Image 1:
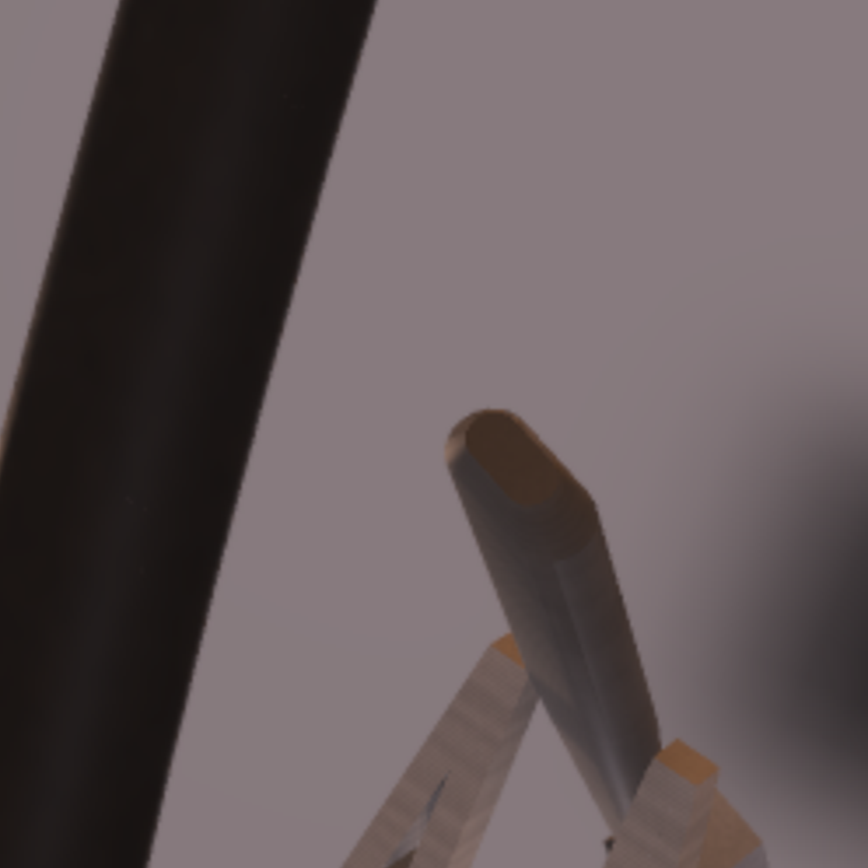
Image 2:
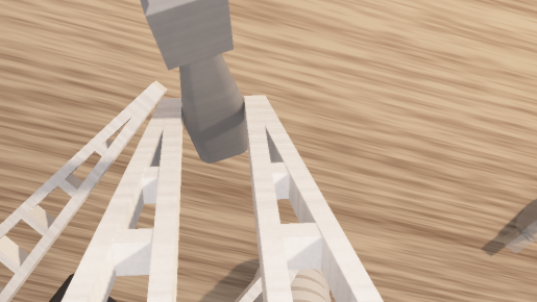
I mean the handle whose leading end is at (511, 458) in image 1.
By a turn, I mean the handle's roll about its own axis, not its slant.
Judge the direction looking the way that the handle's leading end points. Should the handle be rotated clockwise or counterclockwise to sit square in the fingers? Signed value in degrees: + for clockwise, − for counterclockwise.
15.6
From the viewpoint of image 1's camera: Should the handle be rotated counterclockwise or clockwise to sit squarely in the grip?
counterclockwise
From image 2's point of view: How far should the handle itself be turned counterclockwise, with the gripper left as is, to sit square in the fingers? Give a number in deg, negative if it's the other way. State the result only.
-15.6
